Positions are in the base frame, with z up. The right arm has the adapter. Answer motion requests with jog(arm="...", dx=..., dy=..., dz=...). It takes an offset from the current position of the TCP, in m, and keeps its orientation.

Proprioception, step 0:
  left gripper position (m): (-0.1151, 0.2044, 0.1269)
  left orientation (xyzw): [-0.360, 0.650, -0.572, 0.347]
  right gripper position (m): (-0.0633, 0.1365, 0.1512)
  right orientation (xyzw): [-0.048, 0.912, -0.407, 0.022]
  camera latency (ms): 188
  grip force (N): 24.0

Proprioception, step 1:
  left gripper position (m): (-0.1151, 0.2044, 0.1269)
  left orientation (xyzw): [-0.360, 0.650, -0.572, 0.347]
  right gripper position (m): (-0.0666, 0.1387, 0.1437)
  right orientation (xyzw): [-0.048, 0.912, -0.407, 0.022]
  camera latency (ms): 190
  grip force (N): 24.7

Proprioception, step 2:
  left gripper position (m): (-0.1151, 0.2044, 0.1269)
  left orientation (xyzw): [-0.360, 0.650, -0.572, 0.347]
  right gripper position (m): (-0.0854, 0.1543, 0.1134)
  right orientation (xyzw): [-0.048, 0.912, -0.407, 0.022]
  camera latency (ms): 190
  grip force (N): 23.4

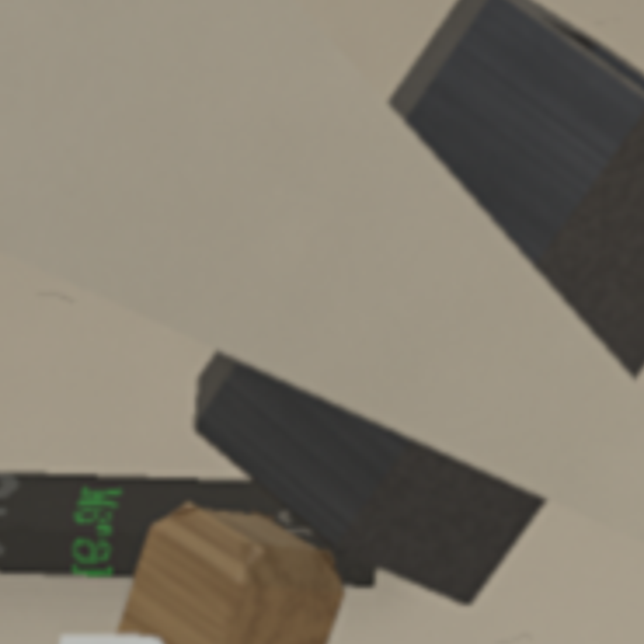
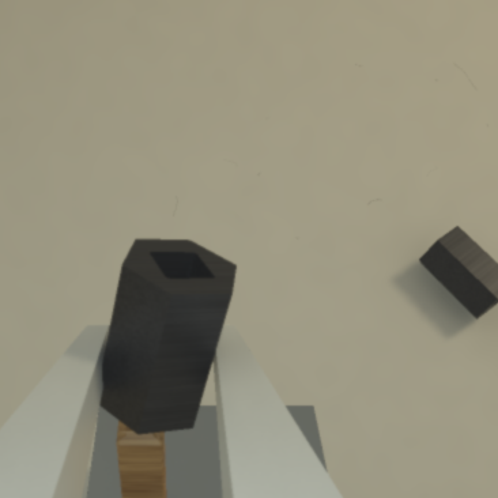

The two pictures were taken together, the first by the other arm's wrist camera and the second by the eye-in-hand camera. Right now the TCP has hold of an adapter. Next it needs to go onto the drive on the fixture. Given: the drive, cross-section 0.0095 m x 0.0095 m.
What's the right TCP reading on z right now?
0.1134 m
